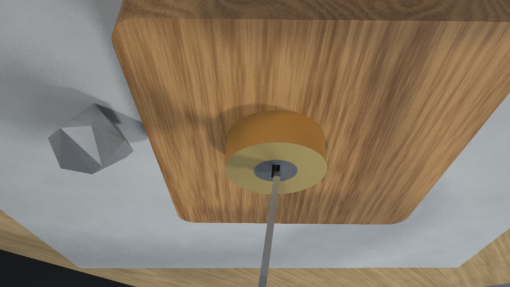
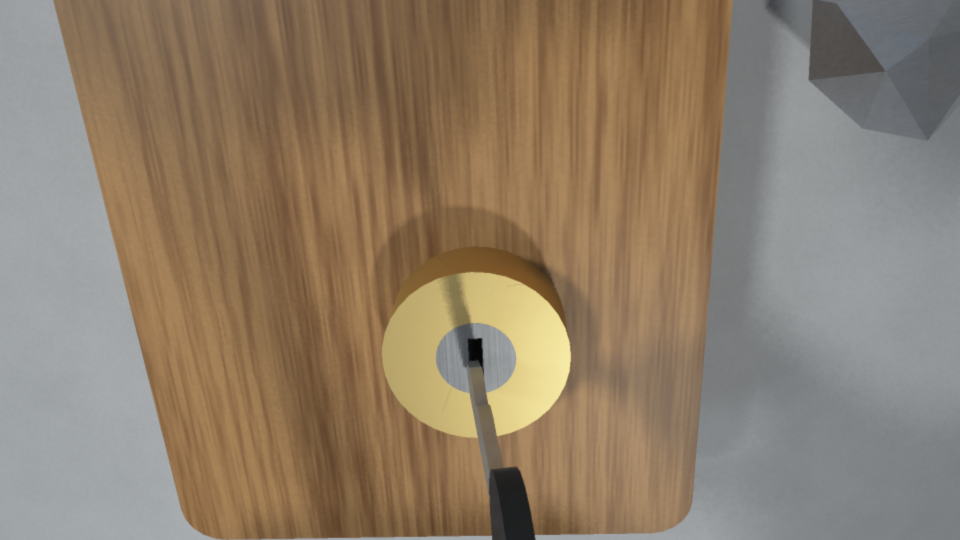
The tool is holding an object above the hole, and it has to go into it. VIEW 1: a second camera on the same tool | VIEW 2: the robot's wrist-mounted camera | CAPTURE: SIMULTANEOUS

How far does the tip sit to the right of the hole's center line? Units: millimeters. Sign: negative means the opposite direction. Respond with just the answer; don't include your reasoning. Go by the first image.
0.6
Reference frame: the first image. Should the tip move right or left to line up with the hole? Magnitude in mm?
0.6 mm left
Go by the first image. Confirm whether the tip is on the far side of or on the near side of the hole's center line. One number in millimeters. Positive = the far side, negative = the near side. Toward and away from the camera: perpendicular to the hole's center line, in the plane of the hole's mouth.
-0.7
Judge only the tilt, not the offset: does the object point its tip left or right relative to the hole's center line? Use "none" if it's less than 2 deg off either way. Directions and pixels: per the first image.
Right
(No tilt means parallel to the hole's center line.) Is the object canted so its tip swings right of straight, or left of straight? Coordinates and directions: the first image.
Right
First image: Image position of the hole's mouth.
[275, 171]
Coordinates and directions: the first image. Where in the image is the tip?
[277, 173]
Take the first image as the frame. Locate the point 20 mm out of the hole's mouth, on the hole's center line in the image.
[277, 234]
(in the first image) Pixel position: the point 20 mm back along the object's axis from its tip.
[269, 237]
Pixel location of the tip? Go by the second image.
[472, 366]
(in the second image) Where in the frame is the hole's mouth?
[476, 359]
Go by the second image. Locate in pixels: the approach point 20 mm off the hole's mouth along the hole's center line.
[471, 430]
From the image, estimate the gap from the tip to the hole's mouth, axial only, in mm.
1.2
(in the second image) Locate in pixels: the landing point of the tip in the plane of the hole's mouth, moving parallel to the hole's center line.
[473, 363]
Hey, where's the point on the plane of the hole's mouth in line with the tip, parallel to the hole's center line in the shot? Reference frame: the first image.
[277, 169]
